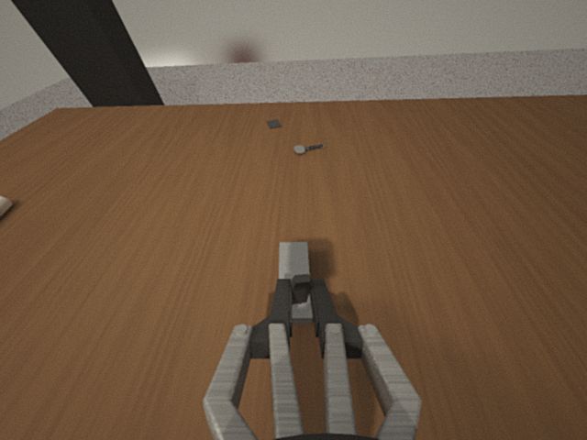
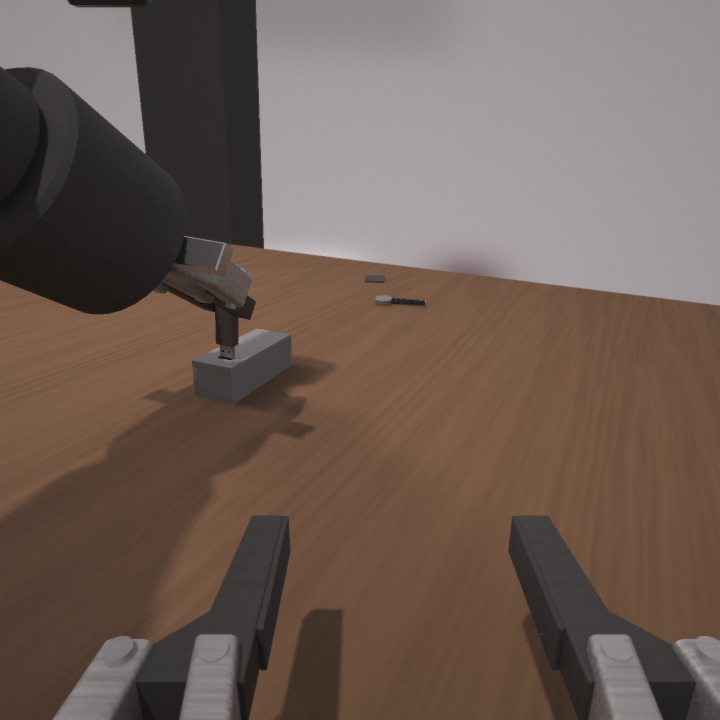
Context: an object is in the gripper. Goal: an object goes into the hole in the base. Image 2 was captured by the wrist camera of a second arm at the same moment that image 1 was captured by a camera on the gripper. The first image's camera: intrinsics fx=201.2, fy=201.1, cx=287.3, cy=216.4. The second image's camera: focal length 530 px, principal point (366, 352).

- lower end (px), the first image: (298, 302)
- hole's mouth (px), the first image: (296, 302)
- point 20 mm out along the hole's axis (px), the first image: (295, 293)
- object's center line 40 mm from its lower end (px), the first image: (301, 280)
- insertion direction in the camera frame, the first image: [0.05, 0.62, 0.78]
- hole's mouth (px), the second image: (225, 358)
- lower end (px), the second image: (227, 356)
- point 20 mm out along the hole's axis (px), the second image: (222, 320)
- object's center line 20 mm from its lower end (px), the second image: (226, 319)
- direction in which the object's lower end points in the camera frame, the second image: [-0.08, 0.93, 0.36]
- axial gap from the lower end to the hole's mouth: 1 mm
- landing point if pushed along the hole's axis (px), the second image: (227, 358)
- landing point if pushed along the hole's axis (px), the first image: (298, 302)
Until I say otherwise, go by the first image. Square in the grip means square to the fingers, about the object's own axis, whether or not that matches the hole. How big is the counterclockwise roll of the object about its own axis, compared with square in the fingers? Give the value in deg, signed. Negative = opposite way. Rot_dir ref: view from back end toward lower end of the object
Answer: 6
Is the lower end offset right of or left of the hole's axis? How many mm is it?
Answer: right, 2 mm
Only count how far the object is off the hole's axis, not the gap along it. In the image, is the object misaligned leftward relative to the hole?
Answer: No
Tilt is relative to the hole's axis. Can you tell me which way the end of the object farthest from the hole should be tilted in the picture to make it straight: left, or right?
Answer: Left
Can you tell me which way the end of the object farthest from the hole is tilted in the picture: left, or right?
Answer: Right
